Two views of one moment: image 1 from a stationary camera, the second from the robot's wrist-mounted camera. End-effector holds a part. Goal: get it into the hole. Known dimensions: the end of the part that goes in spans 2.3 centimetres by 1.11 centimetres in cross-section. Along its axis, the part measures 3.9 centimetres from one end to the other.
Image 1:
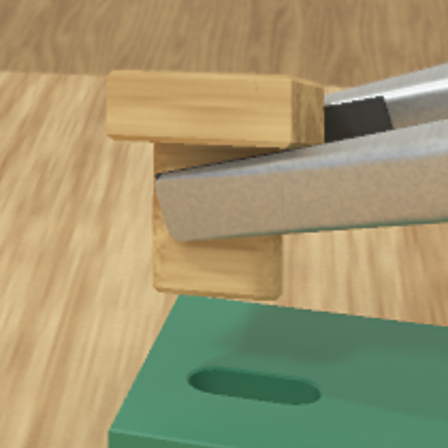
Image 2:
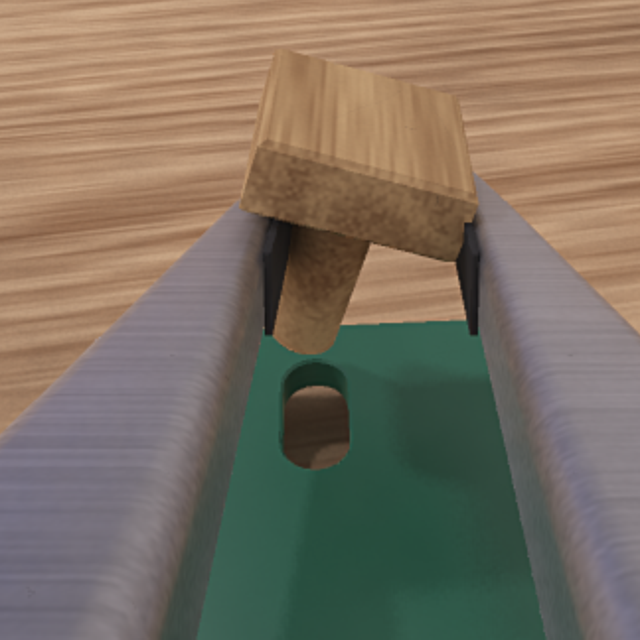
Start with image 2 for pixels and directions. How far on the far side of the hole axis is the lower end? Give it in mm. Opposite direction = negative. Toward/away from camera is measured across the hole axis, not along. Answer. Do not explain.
6.5
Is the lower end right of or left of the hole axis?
left
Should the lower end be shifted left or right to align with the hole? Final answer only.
right
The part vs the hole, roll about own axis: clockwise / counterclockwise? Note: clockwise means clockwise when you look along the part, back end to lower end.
clockwise
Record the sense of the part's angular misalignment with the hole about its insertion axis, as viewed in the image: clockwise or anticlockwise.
clockwise
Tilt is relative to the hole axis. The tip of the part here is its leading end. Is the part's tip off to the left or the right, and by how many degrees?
The left, 17°
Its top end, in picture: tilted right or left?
right
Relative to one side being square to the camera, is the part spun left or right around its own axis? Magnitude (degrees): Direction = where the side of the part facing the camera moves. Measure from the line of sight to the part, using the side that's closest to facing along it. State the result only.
right, 9 deg
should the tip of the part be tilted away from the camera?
yes
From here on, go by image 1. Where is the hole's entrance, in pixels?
(254, 384)
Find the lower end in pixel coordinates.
(216, 295)
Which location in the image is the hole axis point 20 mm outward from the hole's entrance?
(254, 278)
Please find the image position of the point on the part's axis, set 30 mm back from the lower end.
(217, 125)
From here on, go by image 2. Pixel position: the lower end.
(302, 310)
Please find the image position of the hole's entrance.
(315, 410)
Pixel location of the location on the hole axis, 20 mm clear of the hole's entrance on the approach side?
(312, 322)
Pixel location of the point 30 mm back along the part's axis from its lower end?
(354, 163)
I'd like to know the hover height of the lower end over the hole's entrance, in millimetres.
16.6 mm
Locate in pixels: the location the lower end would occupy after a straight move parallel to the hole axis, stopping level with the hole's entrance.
(305, 382)
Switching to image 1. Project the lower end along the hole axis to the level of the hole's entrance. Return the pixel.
(216, 383)
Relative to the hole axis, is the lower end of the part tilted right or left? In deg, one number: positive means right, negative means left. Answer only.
0
